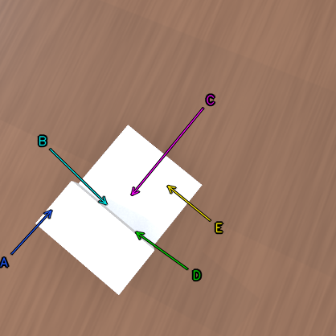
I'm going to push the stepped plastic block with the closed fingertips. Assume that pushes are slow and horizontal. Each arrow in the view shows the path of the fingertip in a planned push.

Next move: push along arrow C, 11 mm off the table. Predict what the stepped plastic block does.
It slides along with almost no turn.
